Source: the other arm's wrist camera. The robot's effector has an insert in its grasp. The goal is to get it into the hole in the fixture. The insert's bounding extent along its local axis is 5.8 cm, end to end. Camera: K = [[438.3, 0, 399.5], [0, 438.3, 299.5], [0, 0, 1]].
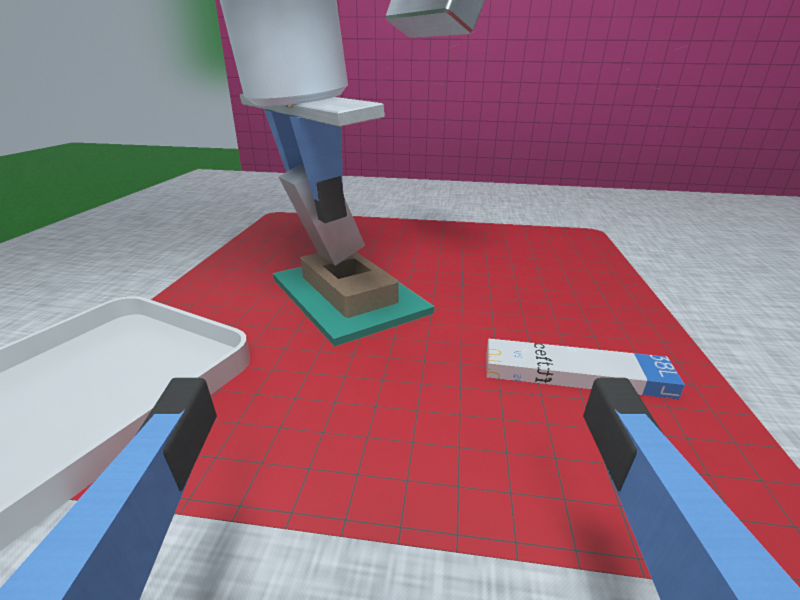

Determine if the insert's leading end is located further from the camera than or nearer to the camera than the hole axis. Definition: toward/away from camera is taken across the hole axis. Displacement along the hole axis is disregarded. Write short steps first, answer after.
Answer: Tip at [341, 249], hole at [346, 268]
Gap along the axis ≈ 10.7 mm
Pushed straight in, it lands at [342, 264]
Its miss has a component of 3.8 px further from the camera
Scale that way ≈ 0.6 px/mm
Offset = 3.8 / 0.6 = 6.3 mm
=> Further
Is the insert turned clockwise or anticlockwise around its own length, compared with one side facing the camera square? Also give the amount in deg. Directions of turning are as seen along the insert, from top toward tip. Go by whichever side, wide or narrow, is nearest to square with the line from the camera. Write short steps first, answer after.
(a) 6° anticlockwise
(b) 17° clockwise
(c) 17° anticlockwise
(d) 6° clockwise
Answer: Across its tip, its midline runs from [326, 259] to [355, 240]
Square to the camera, that would run from [324, 257] to [358, 242]
So it's rolled about 17° anticlockwise
=> c
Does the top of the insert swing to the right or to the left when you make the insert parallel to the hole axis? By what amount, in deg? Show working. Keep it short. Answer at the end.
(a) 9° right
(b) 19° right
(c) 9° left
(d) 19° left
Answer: Tip at [341, 249]
50 mm back along its center line: [309, 183]
If it were straight, that would be at [337, 173]
The difference has a component of 27.7 px to the left
At about 1.67 px/mm, that's 27.7 / 1.67 = 16.6 mm
Its top leans asin(16.6 / 50) = 19° that way, so its tip points to the right
=> b
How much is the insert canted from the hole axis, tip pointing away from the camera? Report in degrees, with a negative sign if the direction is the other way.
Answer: 10
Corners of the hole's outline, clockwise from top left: [322, 265], [354, 258], [372, 270], [338, 279]
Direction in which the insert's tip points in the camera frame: [0.30, 0.73, 0.62]
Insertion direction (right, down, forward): [-0.01, 0.88, 0.47]
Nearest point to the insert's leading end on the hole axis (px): [346, 253]
